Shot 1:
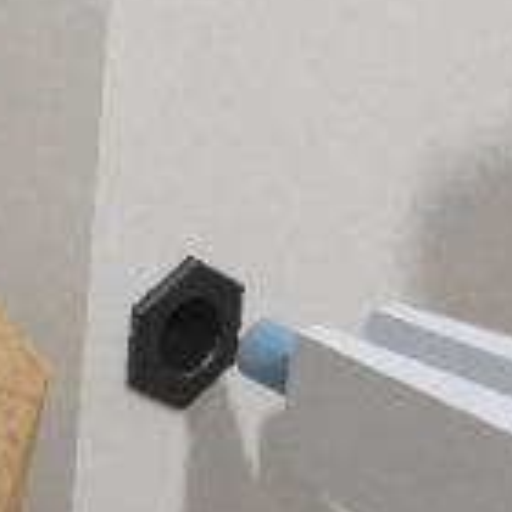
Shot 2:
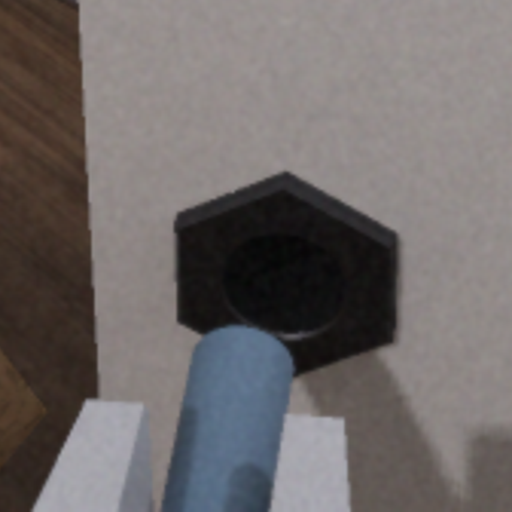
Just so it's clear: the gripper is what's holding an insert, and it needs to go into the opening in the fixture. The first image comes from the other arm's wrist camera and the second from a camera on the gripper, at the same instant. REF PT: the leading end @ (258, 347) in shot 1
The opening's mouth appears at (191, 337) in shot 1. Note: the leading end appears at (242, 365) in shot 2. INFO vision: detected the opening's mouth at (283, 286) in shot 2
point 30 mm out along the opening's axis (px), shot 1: (385, 435)
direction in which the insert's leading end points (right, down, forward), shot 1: [-0.74, -0.42, 0.52]
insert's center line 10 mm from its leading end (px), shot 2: (221, 485)
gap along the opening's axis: 11.5 mm
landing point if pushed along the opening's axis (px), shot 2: (268, 249)
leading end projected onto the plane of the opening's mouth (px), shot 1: (186, 311)
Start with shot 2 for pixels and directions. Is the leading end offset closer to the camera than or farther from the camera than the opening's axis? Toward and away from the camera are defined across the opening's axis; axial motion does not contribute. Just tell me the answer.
closer
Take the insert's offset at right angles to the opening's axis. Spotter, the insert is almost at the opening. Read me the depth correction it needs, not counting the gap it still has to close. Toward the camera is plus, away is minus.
-2.9 mm
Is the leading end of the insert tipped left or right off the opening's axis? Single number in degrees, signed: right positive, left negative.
-2
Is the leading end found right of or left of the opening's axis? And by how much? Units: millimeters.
left, 1.6 mm
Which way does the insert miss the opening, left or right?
left
